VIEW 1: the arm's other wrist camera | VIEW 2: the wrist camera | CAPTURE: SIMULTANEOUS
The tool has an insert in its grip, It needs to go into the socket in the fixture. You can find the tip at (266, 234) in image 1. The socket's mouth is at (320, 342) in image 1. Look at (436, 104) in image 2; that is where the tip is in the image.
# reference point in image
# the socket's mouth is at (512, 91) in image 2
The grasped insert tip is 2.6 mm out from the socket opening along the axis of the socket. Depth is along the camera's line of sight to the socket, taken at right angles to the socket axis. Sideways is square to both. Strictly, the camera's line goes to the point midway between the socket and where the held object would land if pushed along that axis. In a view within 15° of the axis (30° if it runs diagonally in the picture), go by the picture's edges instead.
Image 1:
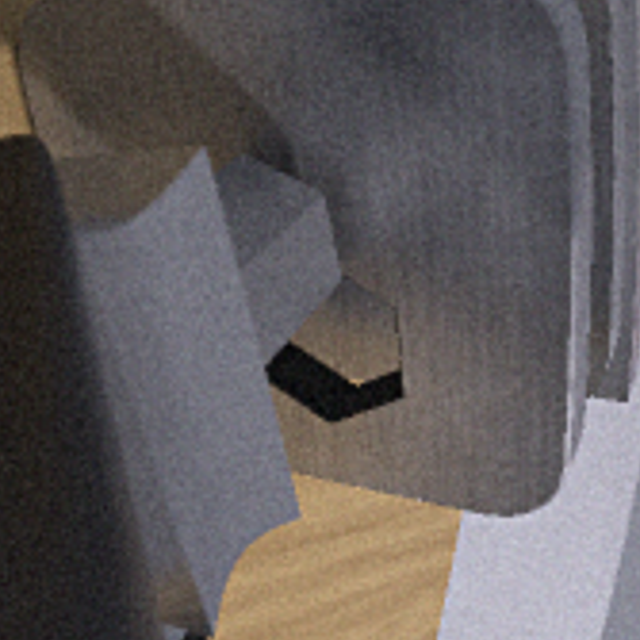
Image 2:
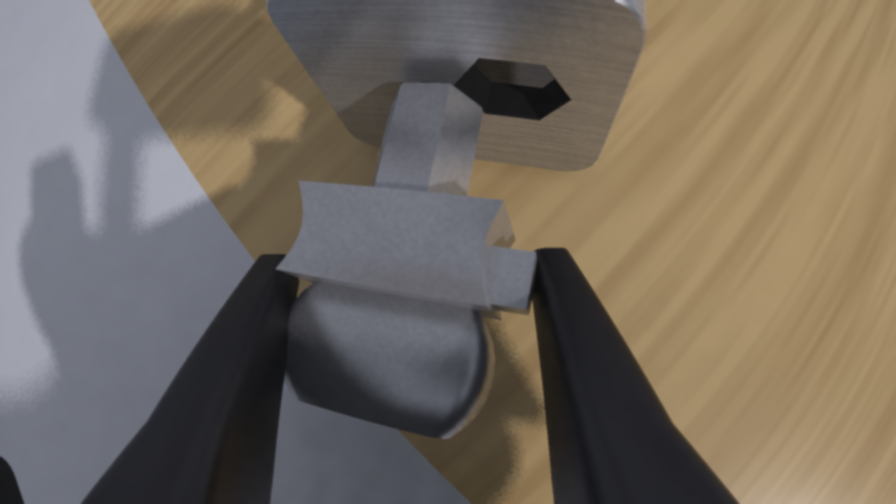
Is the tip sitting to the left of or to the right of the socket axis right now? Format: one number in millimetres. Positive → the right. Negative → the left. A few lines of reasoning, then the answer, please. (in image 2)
Tip at (436, 104), socket at (512, 91)
Gap along the axis ≈ 2.6 mm
Pushed straight in, it lands at (439, 92)
Its miss has a component of 71.1 px to the left
Scale that way ≈ 5.77 px/mm
Offset = 71.1 / 5.77 = 12.3 mm
So: -12.3
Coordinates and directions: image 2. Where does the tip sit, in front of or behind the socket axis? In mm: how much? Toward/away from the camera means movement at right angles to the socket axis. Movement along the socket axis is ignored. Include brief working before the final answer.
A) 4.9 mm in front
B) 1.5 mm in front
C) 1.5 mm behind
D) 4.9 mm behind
Image 2: tip at (436, 104), socket at (512, 91)
Image 1: tip at (266, 234), socket at (320, 342)
Let g be the gap along the axis, d the offset away from image 2's camera, and s the offset to the right in image 2
s ≈ -12.3 mm
In image 2 it looks 4.2 mm out along the axis: 0.84 g + 0.53 d + 0.05 s = 4.2
In image 1 it looks -10.3 mm across the axis (right is positive): -0.87 d + 0.49 s = -10.3
Solving: g = 2.6 mm, d = 4.9 mm
So: D
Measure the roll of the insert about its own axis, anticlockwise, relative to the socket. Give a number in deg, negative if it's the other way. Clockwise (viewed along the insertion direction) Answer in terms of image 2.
5
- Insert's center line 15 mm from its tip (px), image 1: (183, 311)
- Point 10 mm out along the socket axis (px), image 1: (274, 396)
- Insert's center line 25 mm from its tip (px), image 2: (406, 239)
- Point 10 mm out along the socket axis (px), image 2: (503, 143)
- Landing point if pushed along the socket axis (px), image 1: (278, 223)
